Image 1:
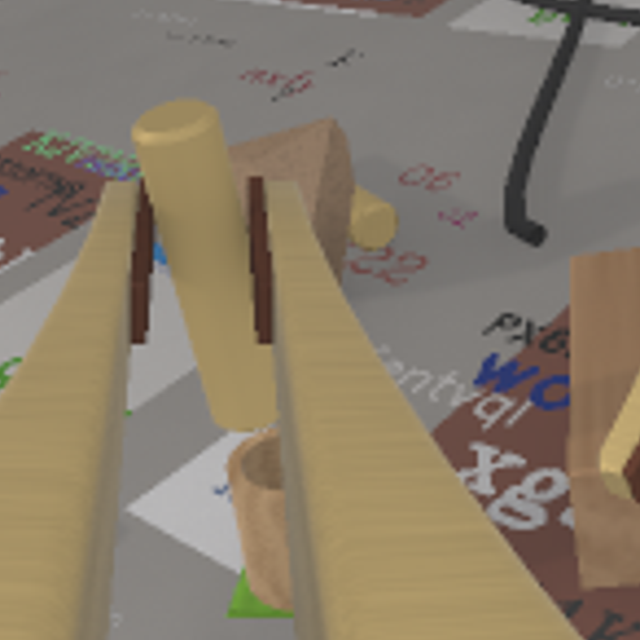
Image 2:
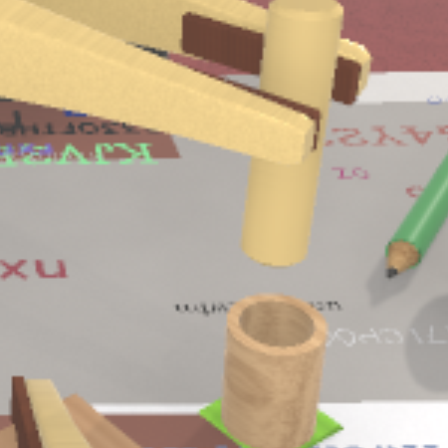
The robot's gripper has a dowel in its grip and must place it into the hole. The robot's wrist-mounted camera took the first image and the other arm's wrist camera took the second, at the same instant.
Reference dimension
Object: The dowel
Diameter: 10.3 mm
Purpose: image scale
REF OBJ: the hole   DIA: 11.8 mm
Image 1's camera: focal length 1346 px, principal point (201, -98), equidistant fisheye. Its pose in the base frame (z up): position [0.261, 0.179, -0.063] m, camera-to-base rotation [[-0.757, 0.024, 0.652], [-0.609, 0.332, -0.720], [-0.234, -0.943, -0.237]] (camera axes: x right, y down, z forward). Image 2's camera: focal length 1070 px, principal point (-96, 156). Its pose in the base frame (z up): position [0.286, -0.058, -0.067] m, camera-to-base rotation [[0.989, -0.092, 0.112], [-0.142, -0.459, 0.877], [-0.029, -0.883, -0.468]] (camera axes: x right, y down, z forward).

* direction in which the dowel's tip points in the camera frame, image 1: [0.23, 0.94, 0.25]
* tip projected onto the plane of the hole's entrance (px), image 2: (268, 307)
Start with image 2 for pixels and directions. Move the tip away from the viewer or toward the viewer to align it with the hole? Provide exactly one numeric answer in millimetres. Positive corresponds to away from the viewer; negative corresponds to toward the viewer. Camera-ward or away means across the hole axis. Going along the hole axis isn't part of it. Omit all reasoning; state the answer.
-3.9
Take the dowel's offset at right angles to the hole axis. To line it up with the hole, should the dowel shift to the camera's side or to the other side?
the camera's side
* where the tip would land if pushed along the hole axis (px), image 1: (263, 477)
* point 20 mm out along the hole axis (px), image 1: (265, 341)
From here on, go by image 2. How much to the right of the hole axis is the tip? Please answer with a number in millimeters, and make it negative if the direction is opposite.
-1.5
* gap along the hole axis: 11.3 mm
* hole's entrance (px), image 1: (284, 461)
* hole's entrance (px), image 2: (276, 323)
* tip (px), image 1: (252, 412)
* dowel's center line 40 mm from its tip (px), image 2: (304, 20)
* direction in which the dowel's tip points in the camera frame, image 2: [0.04, 0.89, 0.46]
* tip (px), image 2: (272, 253)
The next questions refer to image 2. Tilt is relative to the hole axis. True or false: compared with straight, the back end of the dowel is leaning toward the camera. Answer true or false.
false
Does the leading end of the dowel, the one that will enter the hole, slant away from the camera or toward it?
toward
